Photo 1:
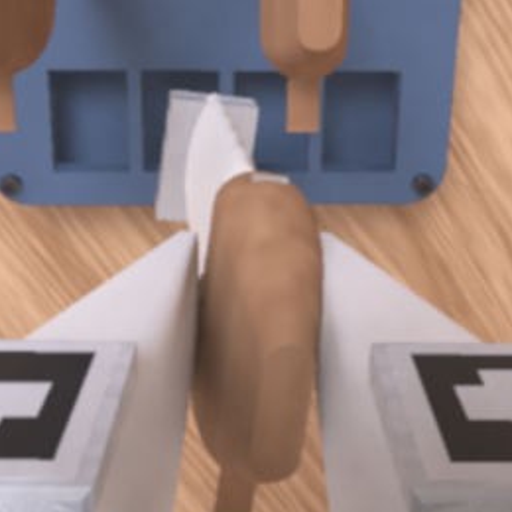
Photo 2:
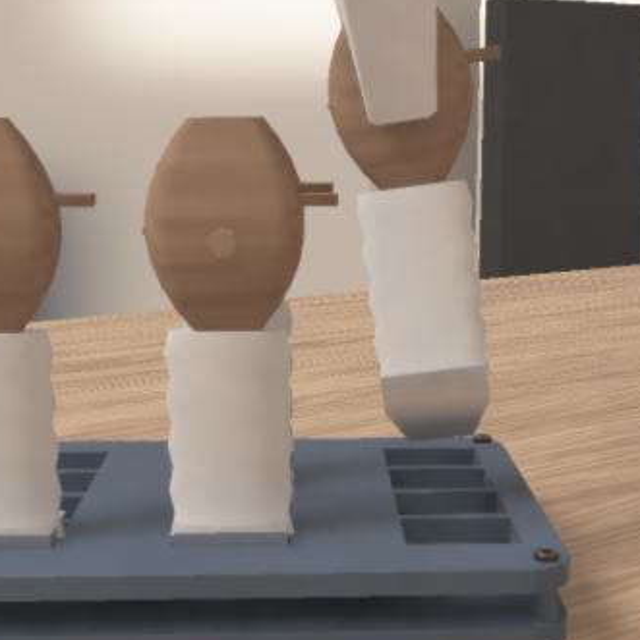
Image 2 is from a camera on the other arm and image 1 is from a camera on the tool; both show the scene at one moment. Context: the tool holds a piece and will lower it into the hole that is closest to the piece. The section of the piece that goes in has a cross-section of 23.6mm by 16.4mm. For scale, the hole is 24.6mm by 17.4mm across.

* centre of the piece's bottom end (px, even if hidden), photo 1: x=201, y=142
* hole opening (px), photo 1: x=180, y=122
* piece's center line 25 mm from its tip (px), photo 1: x=211, y=178
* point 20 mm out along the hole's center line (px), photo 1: x=175, y=157
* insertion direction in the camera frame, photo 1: [-0.04, -0.28, 0.96]
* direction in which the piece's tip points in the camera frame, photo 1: [-0.15, -0.16, 0.98]
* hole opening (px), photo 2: x=449, y=502
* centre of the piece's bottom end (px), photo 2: x=442, y=434
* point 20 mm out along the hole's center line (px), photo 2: x=450, y=418
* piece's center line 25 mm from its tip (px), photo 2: x=429, y=327
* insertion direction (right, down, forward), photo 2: [0.00, 0.97, 0.25]
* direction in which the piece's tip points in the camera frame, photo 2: [0.13, 0.98, 0.15]
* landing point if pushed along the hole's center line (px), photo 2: x=441, y=496
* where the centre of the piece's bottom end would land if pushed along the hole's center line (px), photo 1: x=202, y=117
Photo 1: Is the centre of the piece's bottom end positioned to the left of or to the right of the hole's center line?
right
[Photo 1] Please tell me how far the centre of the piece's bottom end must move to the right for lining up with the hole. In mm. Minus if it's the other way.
-5
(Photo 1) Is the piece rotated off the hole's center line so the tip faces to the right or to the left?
left
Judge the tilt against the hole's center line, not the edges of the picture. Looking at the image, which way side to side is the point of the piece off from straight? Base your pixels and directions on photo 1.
Left
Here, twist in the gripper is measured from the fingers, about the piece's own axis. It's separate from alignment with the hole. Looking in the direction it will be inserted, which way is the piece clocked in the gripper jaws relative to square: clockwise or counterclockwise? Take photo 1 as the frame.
Clockwise
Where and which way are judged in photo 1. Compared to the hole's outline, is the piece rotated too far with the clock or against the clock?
with
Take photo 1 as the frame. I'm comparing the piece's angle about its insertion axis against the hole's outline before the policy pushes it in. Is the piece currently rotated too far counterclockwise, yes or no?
No.
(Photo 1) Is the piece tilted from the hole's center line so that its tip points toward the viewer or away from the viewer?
away
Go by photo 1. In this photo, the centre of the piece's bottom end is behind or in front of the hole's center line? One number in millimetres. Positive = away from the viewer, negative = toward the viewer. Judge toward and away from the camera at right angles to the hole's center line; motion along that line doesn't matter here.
-2
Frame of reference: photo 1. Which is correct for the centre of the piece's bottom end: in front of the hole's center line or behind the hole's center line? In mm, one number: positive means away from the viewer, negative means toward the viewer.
-2
